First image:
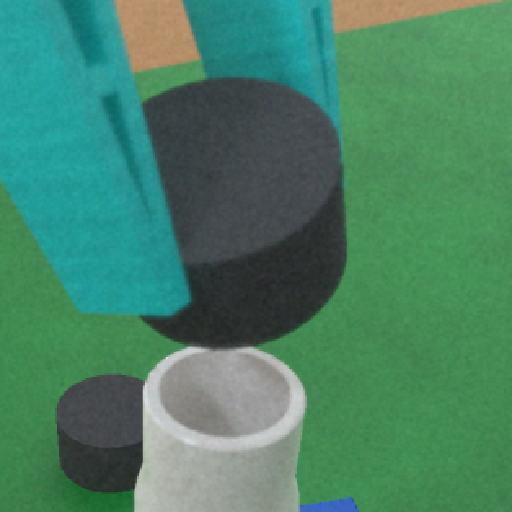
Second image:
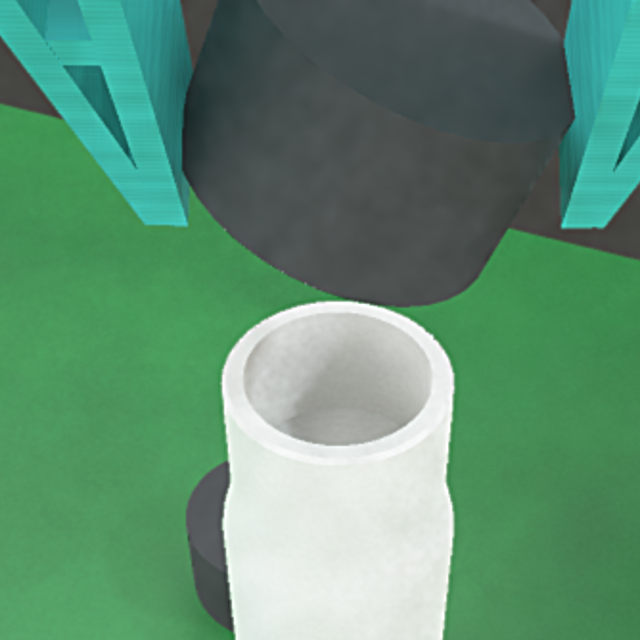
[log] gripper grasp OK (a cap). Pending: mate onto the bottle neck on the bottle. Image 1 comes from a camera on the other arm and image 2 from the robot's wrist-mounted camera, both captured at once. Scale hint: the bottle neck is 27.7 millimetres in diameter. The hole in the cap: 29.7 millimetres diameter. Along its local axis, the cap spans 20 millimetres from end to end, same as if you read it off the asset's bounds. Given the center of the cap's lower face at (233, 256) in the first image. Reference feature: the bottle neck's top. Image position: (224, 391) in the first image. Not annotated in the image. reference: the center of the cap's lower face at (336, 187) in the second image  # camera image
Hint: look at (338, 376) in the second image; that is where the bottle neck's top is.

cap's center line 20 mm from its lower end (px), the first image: (211, 162)
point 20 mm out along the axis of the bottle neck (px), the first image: (232, 294)
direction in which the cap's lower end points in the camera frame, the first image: [0.16, 0.57, 0.80]
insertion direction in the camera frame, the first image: [-0.05, 0.81, 0.59]
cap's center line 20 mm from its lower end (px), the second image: (417, 16)
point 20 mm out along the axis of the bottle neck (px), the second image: (337, 239)
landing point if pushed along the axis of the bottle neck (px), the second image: (337, 378)
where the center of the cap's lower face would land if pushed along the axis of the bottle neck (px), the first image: (223, 390)

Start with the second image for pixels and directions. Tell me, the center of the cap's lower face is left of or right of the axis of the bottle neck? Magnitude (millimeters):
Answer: 0.0 mm

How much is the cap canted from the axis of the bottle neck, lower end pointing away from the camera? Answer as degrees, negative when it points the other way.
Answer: 0.0

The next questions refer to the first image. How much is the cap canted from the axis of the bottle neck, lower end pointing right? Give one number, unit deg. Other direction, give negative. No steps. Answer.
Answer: 10.9
